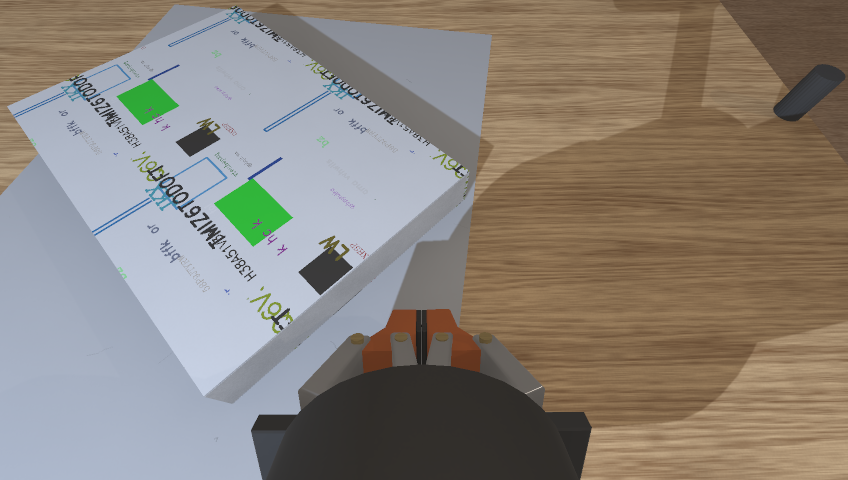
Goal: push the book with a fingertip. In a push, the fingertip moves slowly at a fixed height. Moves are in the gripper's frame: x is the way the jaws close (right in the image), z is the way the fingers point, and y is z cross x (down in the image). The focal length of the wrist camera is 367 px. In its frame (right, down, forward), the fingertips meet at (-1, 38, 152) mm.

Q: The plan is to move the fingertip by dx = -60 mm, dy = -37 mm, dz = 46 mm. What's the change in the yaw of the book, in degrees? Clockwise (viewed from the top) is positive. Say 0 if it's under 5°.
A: 0

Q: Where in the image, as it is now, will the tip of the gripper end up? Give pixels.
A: (299, 214)
